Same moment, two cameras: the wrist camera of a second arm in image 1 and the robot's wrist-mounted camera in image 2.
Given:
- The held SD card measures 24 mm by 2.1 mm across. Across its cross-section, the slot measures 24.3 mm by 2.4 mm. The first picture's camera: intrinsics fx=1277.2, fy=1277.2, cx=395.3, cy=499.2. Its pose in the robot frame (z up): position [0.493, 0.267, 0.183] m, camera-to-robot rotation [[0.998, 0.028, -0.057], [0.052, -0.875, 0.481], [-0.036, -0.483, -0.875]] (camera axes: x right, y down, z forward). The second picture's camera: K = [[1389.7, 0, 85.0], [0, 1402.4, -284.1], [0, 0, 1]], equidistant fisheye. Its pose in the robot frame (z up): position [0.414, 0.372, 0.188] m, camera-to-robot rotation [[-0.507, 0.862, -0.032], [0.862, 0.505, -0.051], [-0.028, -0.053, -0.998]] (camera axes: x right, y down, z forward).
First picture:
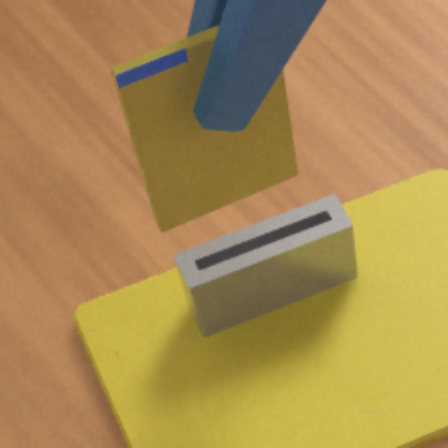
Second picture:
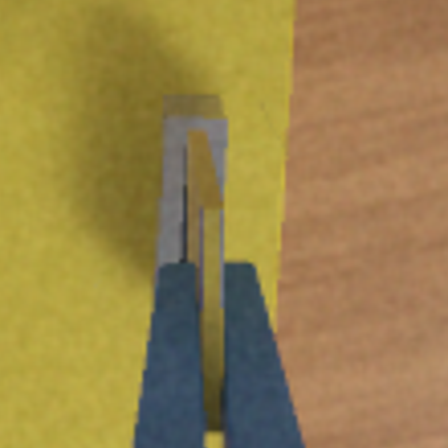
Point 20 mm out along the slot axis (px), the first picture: x=247, y=154
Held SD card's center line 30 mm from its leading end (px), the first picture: x=195, y=51
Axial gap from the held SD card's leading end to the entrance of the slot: 12.2 mm
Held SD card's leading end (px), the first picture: x=228, y=200
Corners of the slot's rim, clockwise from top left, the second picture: x=186, y=138, x=205, y=139, x=195, y=318, x=176, y=318
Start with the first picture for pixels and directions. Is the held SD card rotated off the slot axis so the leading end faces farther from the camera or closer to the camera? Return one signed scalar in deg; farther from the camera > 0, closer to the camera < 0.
0.0
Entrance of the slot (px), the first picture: x=263, y=240
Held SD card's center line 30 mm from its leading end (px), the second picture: x=211, y=317
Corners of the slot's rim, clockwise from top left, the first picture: x=193, y=260, x=326, y=210, x=332, y=219, x=198, y=270
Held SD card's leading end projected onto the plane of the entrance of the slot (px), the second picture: x=191, y=197
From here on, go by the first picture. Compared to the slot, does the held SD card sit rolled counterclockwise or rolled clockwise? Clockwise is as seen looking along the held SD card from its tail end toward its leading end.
Counterclockwise
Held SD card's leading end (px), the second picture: x=196, y=225
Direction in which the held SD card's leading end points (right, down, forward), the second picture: [0.03, 0.05, 1.00]
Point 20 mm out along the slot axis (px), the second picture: x=199, y=283
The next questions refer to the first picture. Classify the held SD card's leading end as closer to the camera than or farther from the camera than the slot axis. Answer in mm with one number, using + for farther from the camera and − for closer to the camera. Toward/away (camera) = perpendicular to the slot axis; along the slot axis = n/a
-1.2
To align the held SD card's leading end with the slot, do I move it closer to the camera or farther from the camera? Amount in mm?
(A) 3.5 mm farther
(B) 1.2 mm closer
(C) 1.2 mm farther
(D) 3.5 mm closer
C
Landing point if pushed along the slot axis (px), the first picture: x=239, y=250
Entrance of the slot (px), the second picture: x=191, y=230
